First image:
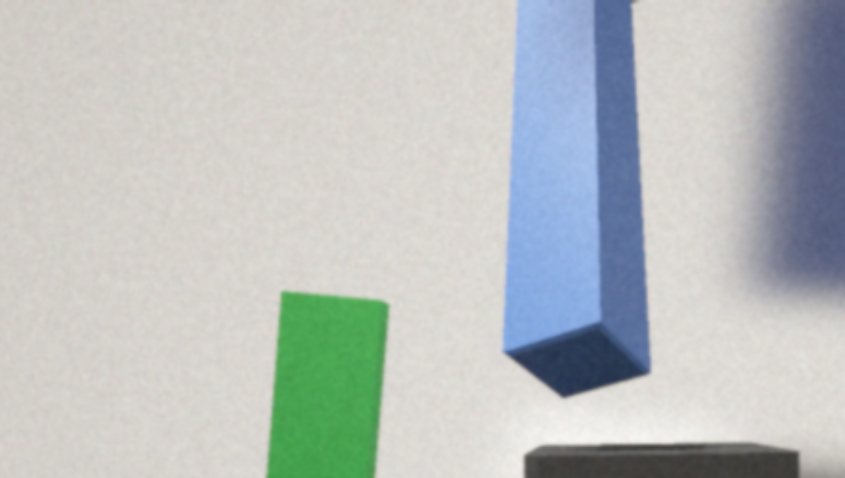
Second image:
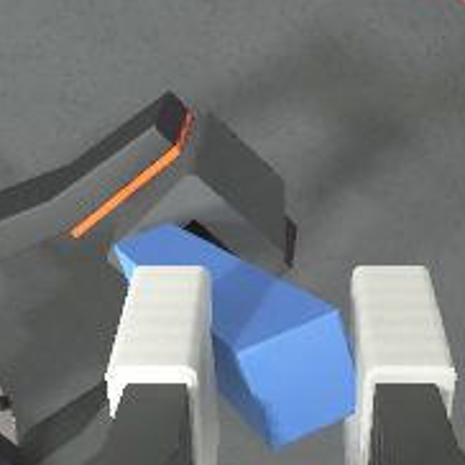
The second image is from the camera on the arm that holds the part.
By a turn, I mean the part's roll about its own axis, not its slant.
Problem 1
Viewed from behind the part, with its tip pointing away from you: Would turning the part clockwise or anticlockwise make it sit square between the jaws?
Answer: clockwise
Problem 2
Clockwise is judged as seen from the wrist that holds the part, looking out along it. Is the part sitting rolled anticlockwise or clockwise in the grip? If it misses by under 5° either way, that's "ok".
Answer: anticlockwise
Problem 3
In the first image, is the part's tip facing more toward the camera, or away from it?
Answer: toward
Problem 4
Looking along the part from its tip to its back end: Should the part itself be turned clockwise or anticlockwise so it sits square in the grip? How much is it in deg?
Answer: anticlockwise, 19.1°
